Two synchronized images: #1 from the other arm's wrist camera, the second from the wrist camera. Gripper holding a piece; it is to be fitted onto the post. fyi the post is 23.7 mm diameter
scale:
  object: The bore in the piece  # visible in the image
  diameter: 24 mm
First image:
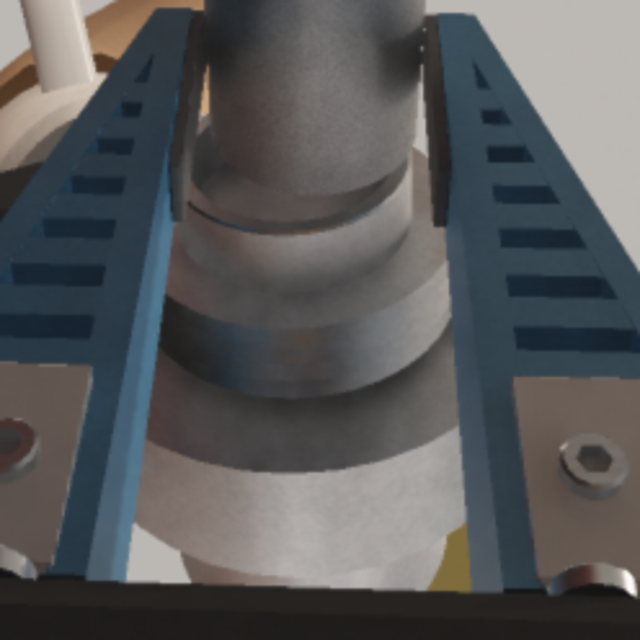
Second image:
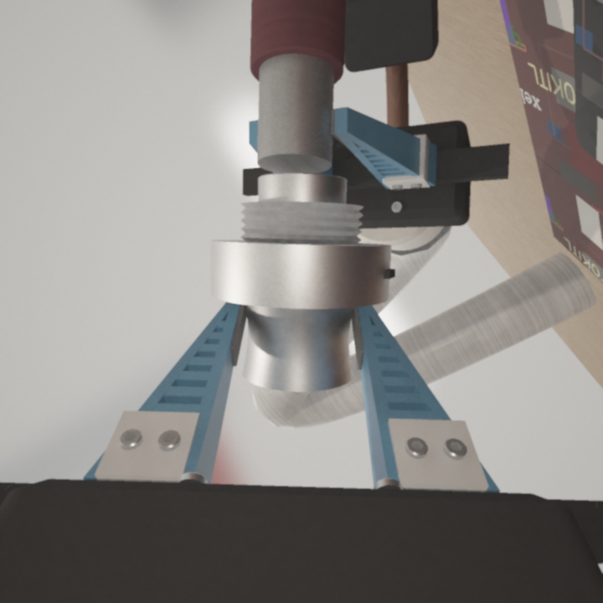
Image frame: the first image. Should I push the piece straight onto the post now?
No. Swing the piece's rear end 3° left and 6° away from the camera, pivoting on its leading end. Move the piece 2.6 mm right and 1.0 mm away from the camera. Then guide it straight on.
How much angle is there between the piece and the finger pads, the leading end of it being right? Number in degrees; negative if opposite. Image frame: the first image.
0
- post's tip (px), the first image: (313, 122)
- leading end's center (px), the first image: (290, 155)
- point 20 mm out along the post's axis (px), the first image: (312, 243)
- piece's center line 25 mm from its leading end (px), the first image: (300, 316)
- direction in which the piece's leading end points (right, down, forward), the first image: [-0.05, -0.86, -0.52]
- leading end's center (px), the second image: (302, 178)
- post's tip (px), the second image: (294, 165)
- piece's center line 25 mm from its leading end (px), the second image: (300, 257)
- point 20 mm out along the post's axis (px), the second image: (292, 228)
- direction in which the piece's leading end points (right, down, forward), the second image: [0.03, -0.99, -0.15]
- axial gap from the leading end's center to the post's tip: 4.3 mm
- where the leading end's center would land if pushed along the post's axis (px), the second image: (303, 165)
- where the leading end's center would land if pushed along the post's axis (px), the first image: (290, 127)
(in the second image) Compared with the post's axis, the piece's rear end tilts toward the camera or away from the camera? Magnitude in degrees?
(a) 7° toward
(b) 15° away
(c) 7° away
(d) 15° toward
c
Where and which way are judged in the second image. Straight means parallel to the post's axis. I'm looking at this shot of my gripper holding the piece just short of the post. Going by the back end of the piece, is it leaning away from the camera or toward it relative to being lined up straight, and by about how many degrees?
Away from the camera, 7°
